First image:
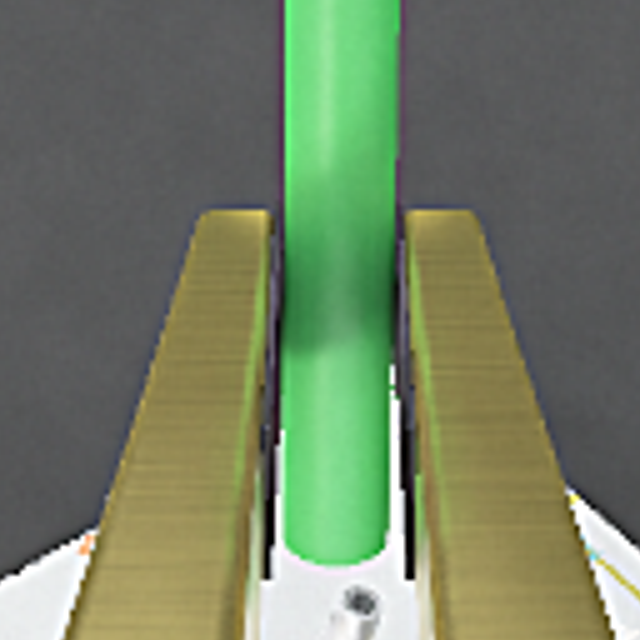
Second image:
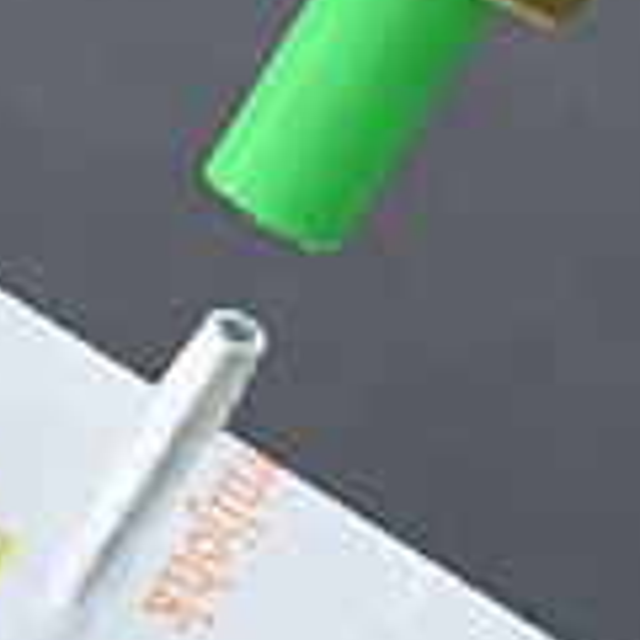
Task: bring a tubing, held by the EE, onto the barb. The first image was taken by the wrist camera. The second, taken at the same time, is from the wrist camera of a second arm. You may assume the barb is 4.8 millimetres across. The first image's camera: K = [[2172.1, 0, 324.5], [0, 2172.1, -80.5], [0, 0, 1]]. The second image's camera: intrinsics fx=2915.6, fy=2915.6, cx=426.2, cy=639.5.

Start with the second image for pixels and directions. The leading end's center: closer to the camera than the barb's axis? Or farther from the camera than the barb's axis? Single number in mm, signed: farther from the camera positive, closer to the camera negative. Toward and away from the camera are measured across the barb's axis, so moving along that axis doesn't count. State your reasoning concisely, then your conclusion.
The second image: leading end at (268, 213), barb at (237, 330)
The first image: leading end at (335, 539), barb at (362, 602)
Let g be the gap along the axis, d the offset away from the second image's camera, and s the offset to the right in the second image
s ≈ -2.0 mm
In the second image it looks 6.7 mm out along the axis: 0.85 g + 0.52 d = 6.7
In the first image it looks -4.0 mm across the axis (right is positive): -0.9 d + 0.43 s = -4.0
Solving: g = 5.7 mm, d = 3.5 mm
Final answer: +3.5
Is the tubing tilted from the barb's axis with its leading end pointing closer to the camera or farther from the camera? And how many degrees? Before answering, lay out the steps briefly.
If it were straight, the tubing would be seen about 61° from end-on
It's seen about 81° from end-on
Its back end leans 81 - 61 = 20° farther from the camera, so its leading end points closer to the camera
Final answer: closer, 20°
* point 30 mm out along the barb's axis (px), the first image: (467, 344)
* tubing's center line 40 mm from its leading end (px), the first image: (340, 91)
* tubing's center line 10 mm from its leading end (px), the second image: (359, 67)
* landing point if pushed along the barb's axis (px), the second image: (224, 286)
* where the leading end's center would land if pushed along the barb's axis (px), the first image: (317, 585)
